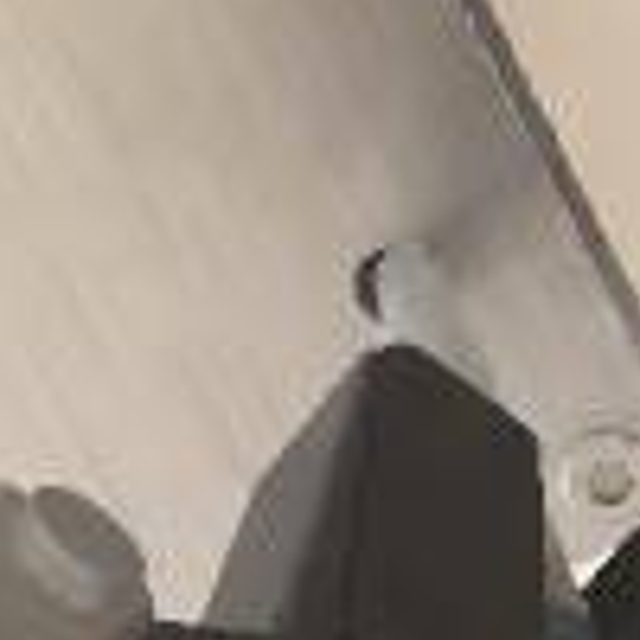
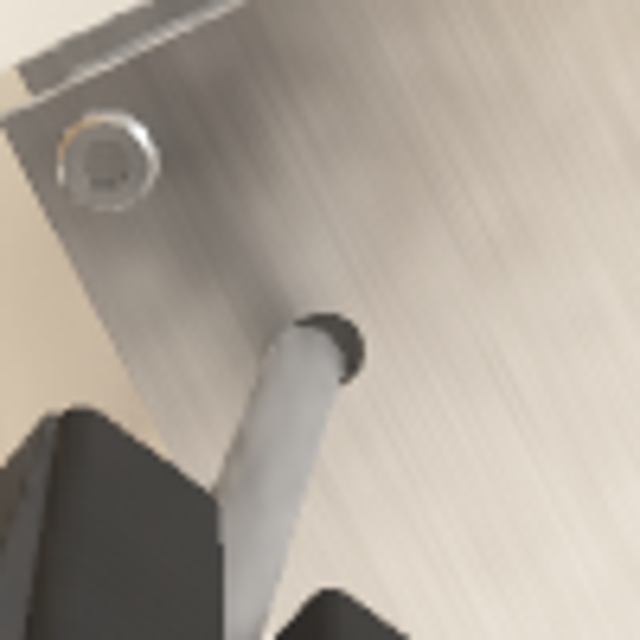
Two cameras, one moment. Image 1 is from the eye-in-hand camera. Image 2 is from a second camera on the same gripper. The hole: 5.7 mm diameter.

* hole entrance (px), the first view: (393, 286)
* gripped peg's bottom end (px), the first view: (413, 279)
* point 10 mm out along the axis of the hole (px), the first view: (387, 331)
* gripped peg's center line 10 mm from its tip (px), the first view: (429, 324)
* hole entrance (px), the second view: (324, 351)
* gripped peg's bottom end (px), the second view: (304, 363)
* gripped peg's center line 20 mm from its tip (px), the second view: (271, 457)
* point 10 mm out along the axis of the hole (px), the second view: (330, 397)
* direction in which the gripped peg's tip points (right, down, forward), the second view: [0.13, -0.16, 0.98]
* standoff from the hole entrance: 1 mm
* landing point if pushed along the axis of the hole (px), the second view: (303, 361)
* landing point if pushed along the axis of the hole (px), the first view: (413, 277)

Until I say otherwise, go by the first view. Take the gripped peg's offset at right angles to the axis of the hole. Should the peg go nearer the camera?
No

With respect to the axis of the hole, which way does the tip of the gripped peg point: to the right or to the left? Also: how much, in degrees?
8° left

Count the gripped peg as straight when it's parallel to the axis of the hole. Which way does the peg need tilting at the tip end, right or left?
Right

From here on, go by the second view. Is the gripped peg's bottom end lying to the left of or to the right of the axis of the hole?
left
